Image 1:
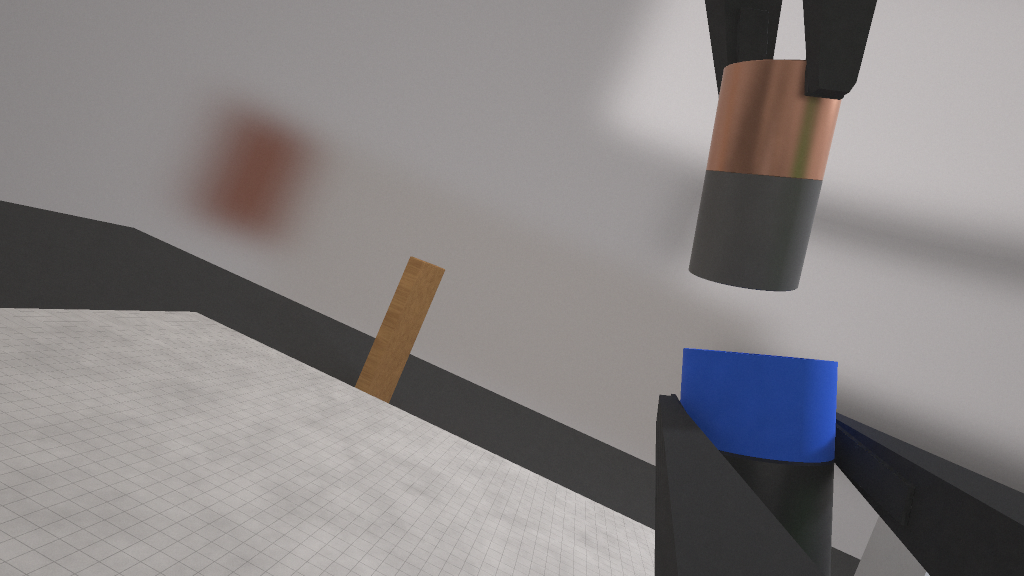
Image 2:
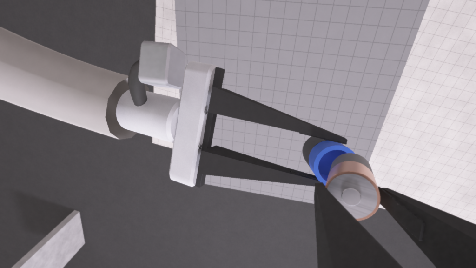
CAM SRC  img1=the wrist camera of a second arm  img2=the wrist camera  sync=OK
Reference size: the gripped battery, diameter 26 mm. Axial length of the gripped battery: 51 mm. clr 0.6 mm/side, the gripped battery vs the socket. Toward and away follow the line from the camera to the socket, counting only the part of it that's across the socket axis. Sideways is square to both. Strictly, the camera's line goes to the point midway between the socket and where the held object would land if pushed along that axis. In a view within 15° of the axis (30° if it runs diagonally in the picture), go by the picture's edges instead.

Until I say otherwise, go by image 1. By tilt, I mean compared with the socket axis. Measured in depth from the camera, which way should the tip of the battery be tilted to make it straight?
Toward the camera
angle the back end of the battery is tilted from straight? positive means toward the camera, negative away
+17°
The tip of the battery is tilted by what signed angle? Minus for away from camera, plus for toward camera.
-17°
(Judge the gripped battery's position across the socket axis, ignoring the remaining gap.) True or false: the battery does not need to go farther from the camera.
True
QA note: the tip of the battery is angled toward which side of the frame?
Left
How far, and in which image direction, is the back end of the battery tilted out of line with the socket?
8° to the right
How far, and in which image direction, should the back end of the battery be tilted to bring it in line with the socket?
8° to the left
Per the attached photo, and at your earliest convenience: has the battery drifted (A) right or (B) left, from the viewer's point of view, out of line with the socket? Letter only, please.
B
